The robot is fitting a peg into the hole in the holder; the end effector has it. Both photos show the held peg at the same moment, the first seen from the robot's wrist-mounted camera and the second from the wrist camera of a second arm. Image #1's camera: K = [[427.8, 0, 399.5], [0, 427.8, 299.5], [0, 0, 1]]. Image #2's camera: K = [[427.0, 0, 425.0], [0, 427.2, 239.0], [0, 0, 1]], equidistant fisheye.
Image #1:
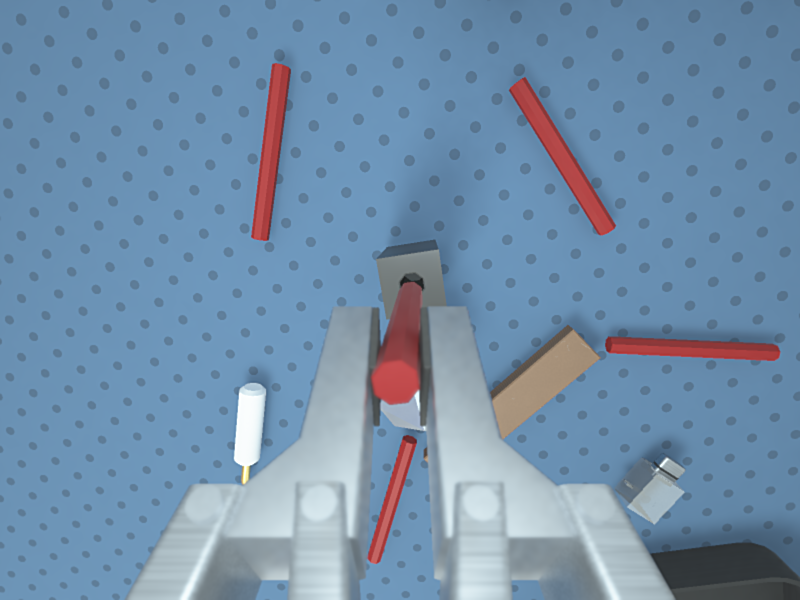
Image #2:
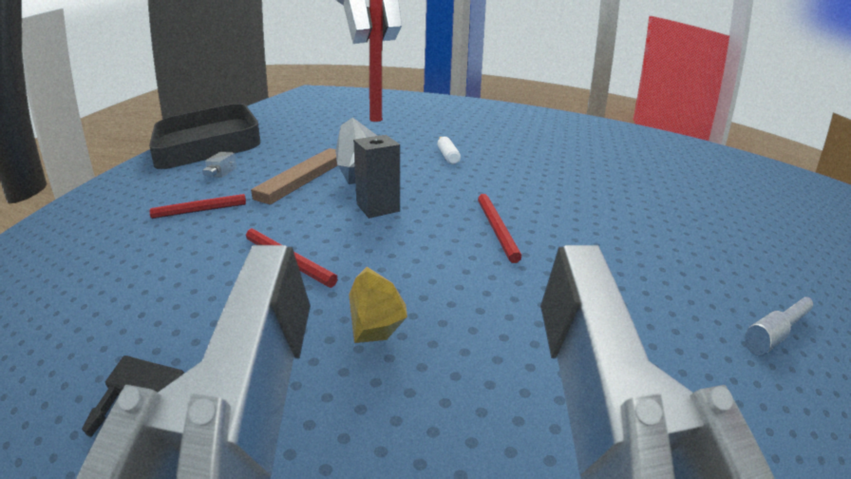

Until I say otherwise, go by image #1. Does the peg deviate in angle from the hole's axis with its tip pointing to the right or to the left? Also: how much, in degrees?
0°

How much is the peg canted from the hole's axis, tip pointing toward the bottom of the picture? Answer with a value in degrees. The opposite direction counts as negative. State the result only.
0

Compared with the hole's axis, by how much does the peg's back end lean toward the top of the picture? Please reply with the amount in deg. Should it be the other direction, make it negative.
0
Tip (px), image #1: [410, 293]
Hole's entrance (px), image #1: [412, 285]
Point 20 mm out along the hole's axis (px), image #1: [410, 296]
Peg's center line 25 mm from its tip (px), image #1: [407, 310]
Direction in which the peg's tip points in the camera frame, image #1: [0.06, -0.21, 0.98]
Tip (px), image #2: [376, 120]
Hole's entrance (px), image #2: [376, 141]
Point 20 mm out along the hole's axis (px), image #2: [375, 112]
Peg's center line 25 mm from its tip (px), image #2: [375, 82]
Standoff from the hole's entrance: 14.6 mm
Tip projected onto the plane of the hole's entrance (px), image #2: [376, 141]
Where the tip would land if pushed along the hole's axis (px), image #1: [411, 285]
